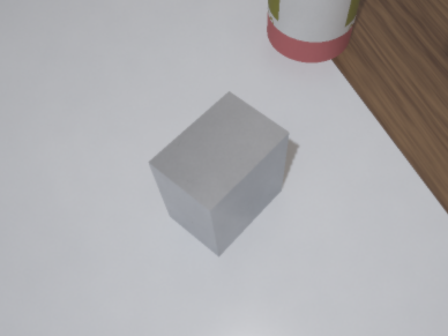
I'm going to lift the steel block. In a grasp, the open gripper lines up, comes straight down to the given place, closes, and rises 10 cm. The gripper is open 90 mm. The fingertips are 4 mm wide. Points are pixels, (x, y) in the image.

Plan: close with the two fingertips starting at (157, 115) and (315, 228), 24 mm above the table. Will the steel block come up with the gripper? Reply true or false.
true
